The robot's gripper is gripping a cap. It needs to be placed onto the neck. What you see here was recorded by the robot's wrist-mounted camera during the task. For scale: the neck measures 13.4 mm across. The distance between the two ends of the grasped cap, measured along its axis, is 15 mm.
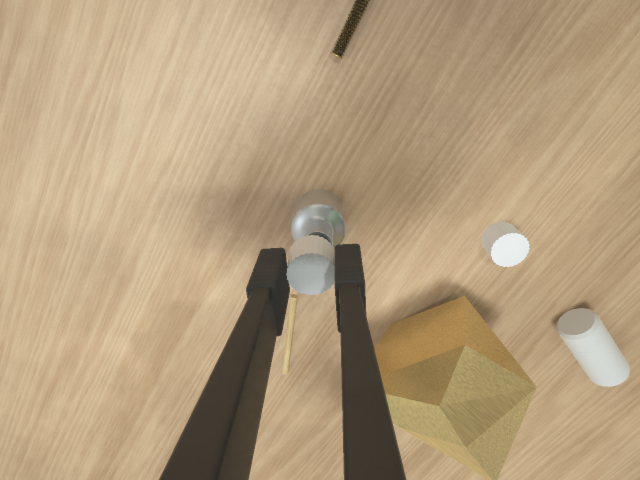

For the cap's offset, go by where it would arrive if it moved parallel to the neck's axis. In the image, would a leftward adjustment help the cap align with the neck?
No
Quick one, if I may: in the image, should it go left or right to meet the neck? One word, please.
right
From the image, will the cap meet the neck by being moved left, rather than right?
No
